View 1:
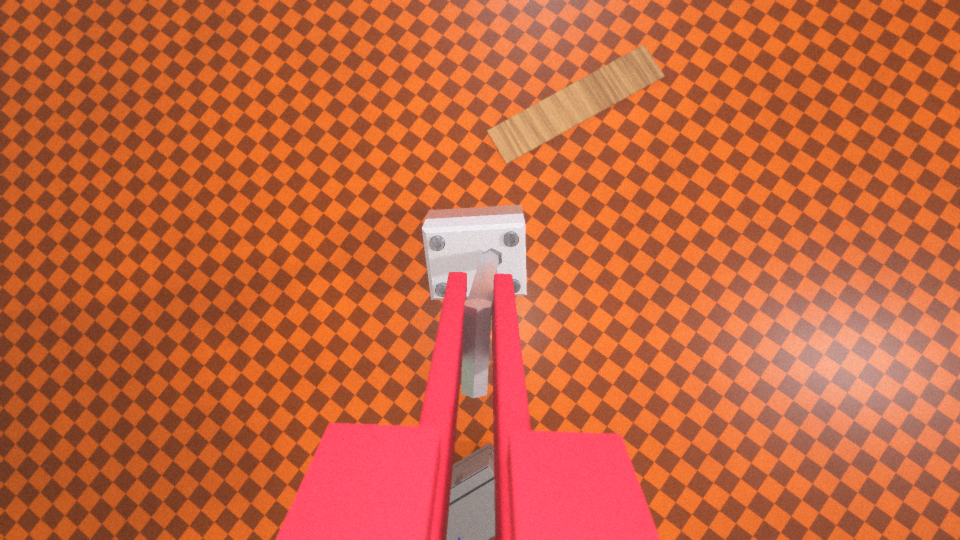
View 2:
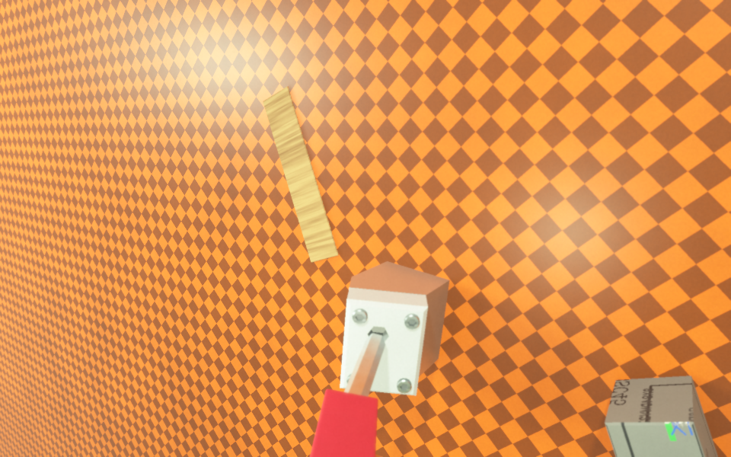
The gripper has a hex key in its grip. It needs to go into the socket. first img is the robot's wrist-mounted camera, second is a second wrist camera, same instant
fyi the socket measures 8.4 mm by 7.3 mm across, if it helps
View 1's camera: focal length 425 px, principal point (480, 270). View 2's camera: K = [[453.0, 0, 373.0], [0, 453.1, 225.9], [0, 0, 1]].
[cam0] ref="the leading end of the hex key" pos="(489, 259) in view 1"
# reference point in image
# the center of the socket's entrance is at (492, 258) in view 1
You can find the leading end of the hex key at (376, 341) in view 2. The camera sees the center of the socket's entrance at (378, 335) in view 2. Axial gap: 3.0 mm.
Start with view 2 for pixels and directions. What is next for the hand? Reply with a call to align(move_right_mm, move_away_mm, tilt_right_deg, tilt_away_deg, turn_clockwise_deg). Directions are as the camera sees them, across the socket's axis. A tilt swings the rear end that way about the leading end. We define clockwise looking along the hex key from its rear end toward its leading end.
align(0.7, -0.9, 10, -2, -6)
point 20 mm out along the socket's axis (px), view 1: (492, 281)
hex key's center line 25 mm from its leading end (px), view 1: (485, 279)
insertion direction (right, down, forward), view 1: [0.02, -0.42, 0.91]
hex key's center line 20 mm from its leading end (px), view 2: (364, 372)
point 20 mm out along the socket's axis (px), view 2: (376, 364)
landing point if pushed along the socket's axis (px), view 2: (376, 337)
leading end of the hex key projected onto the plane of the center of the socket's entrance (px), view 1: (489, 256)
